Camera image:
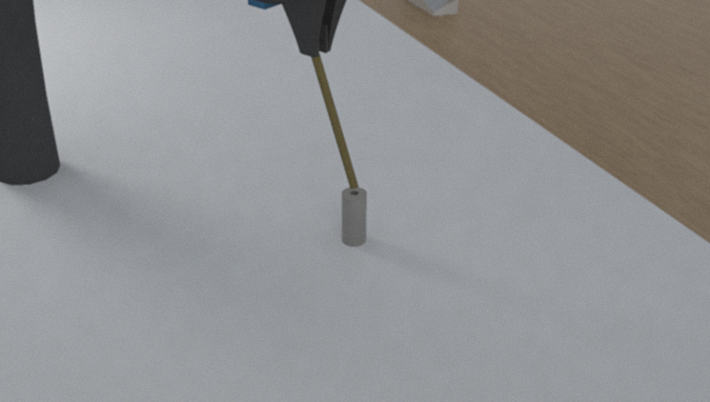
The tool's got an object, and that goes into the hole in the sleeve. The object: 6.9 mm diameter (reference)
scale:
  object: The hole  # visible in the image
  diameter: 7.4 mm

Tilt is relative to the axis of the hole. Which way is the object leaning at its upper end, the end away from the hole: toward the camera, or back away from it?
Back away from it
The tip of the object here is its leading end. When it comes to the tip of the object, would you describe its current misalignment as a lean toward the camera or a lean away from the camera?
Toward
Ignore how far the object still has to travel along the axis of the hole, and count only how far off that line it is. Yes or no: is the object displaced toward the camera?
Yes
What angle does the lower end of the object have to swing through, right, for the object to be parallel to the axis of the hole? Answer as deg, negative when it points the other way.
-16
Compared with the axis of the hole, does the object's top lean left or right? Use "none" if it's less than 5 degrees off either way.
Left
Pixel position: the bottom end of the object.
(354, 187)
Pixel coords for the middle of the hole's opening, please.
(354, 193)
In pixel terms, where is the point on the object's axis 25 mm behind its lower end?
(345, 158)
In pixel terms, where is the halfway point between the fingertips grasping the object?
(315, 52)
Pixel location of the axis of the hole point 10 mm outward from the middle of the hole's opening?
(354, 182)
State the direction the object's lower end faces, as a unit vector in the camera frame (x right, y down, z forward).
[0.26, 0.89, 0.39]
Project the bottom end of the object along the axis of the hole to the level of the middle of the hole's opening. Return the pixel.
(354, 194)
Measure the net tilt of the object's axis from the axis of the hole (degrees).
18
